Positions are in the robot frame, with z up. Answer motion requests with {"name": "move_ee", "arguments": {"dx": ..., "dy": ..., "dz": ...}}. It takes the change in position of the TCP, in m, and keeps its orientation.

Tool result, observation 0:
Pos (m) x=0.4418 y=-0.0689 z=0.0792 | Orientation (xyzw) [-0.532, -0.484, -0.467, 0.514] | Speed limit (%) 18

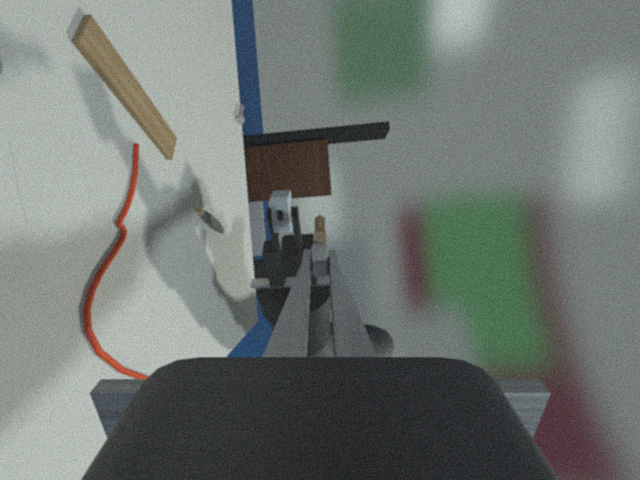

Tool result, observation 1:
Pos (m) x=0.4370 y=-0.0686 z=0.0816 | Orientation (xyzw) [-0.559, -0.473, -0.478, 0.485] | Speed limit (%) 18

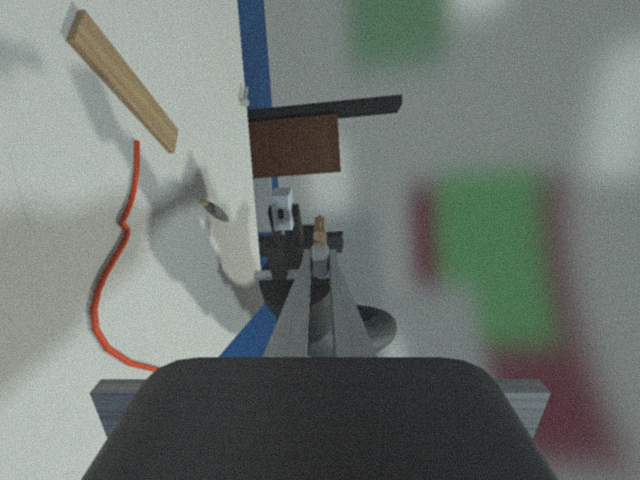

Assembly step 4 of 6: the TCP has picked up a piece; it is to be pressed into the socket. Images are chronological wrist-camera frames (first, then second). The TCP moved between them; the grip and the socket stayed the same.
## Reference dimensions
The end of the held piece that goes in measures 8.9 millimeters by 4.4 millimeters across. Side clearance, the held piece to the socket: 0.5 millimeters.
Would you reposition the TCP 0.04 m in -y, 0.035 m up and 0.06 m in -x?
{"name": "move_ee", "arguments": {"dx": -0.0600, "dy": -0.0400, "dz": 0.0350}}

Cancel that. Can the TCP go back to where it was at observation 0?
{"name": "move_ee", "arguments": {"dx": 0.0048, "dy": -0.0003, "dz": -0.0024}}
